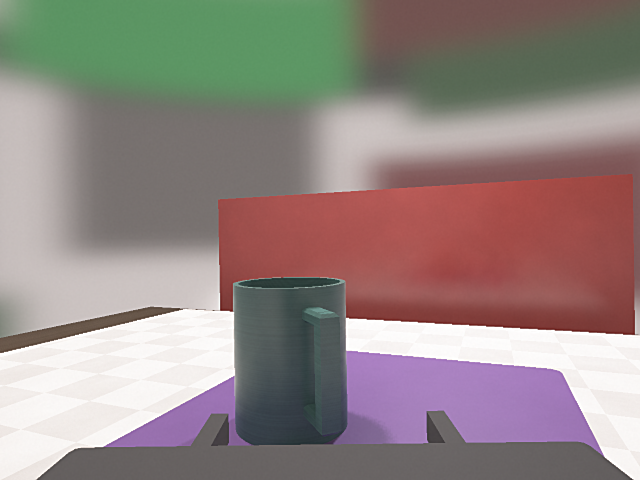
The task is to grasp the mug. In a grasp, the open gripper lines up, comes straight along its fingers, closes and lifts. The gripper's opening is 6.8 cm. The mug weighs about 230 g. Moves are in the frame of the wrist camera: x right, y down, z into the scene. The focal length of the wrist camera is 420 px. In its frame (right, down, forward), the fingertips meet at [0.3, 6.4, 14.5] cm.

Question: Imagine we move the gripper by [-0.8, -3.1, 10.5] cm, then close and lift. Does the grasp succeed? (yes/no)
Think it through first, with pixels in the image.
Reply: Open fingertips: [253, 297] and [368, 295]
Their height above the table: 9.4 cm
Way in: clear.
Between the pads: nothing. They close 0.3 cm to the side of it.
Answer: no
